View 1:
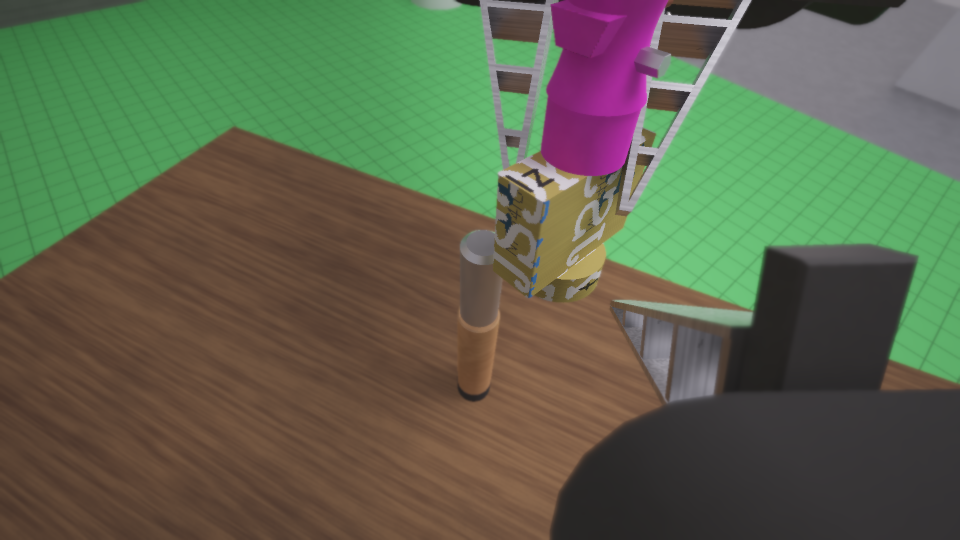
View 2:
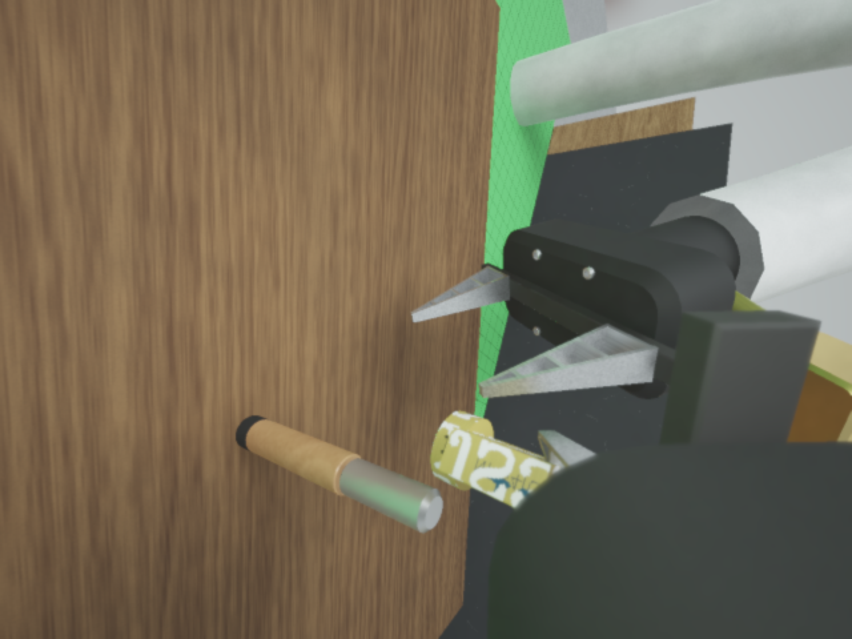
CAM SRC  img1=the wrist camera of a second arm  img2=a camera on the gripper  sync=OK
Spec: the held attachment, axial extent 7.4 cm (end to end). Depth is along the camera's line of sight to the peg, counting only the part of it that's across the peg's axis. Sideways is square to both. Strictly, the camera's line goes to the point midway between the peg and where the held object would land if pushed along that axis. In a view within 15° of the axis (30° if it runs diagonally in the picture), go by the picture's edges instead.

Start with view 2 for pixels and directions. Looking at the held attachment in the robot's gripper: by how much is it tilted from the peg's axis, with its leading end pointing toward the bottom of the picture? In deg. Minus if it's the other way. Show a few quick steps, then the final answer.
Leading end at (451, 444)
30 mm back along its center line: (533, 478)
If it were straight, that would be at (536, 470)
The difference has a component of 9.0 px toward the bottom of the picture
At about 3.43 px/mm, that's 9.0 / 3.43 = 2.6 mm
Its tail end leans asin(2.6 / 30) = 5° that way, so its leading end points toward the top of the picture
Answer: -5
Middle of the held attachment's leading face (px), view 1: (556, 271)
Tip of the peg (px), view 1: (483, 242)
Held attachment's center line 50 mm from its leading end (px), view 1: (592, 105)
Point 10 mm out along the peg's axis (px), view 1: (485, 220)
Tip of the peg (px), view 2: (434, 512)
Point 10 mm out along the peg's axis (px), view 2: (458, 523)
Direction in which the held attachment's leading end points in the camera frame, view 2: [-0.78, -0.16, 0.61]
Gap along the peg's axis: 3.5 mm
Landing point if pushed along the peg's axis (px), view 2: (443, 441)
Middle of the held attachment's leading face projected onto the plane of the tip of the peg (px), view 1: (554, 278)
